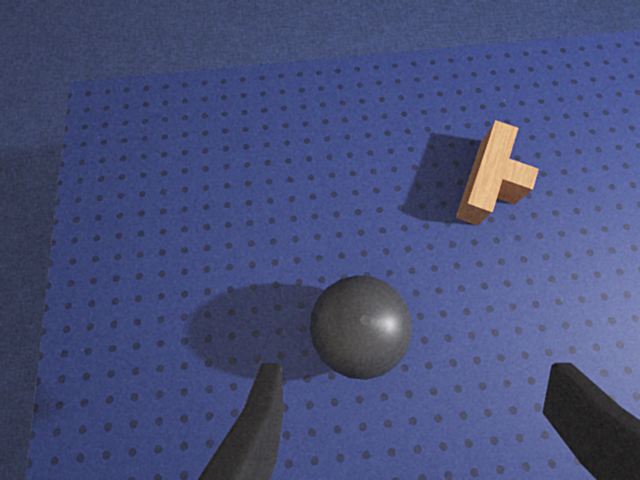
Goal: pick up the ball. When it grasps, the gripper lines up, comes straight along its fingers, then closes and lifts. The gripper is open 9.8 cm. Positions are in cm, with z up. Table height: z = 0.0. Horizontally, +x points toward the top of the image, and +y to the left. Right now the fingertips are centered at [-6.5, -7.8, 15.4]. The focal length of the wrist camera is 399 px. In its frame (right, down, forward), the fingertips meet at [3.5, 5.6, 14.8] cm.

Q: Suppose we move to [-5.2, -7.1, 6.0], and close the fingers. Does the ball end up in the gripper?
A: No.

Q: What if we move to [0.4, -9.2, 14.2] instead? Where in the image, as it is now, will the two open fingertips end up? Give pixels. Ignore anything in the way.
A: [321, 226] and [537, 226]

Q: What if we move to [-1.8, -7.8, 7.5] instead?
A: [298, 298] and [462, 298]

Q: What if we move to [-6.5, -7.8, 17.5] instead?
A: [276, 393] and [582, 393]

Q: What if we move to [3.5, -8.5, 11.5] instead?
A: [308, 188] and [489, 187]

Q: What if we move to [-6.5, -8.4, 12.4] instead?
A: [303, 386] and [525, 386]

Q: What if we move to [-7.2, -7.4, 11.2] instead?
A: [282, 401] and [492, 401]

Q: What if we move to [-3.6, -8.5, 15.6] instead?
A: [302, 309] and [555, 308]
